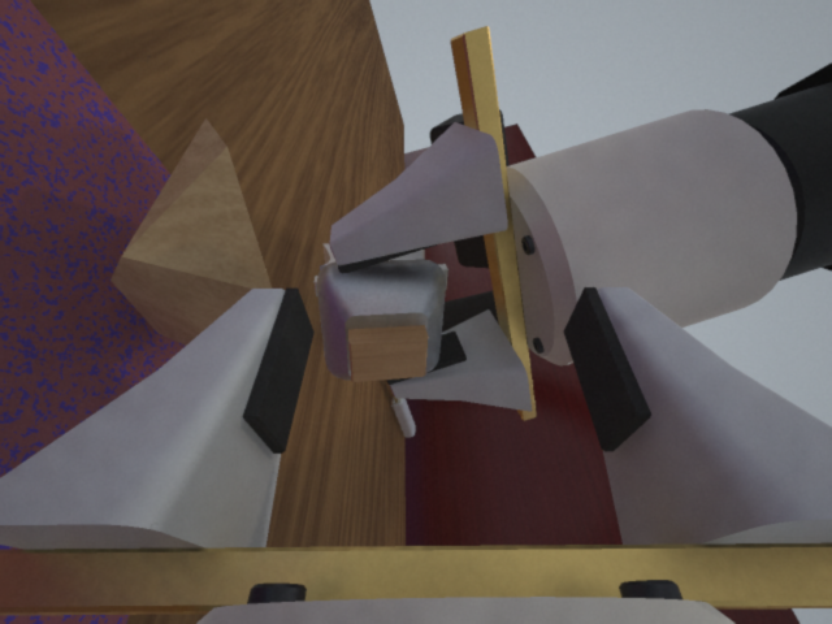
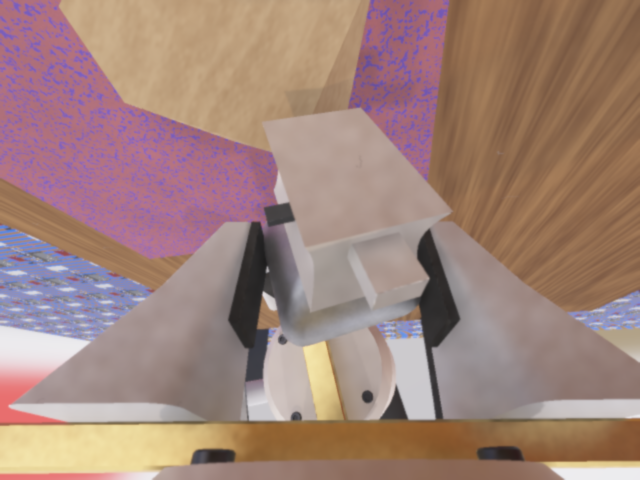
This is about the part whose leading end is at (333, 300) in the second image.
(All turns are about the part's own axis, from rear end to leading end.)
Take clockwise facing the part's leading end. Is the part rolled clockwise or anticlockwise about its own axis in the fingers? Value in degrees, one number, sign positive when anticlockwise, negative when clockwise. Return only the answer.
-17
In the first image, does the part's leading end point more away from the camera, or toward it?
toward
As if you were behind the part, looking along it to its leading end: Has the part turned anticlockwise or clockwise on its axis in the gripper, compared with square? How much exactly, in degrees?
17 deg anticlockwise
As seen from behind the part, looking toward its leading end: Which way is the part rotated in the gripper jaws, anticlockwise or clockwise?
anticlockwise
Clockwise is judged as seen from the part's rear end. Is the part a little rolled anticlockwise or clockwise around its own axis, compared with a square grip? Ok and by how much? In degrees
17 deg anticlockwise
